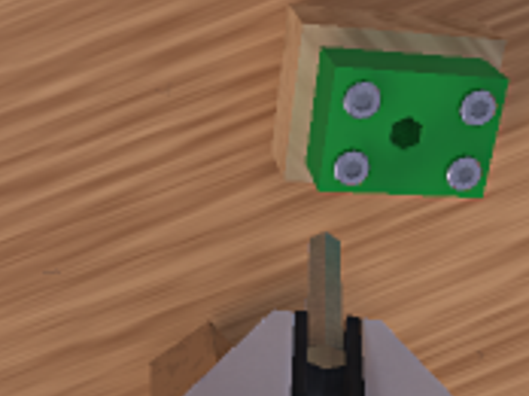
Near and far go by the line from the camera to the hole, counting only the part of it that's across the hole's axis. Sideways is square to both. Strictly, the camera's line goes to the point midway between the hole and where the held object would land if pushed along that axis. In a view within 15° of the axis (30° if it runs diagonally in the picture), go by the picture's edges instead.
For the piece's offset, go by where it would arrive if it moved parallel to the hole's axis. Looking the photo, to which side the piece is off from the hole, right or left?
Left

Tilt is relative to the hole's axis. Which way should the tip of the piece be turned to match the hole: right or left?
Left

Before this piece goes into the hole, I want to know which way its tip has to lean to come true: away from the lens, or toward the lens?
Toward the lens

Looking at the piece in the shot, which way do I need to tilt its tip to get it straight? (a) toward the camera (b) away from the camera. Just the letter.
a

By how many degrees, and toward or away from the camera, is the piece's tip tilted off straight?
7 degrees, away from the camera.

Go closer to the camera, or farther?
Closer.

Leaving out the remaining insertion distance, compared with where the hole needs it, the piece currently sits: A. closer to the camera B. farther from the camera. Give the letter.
B
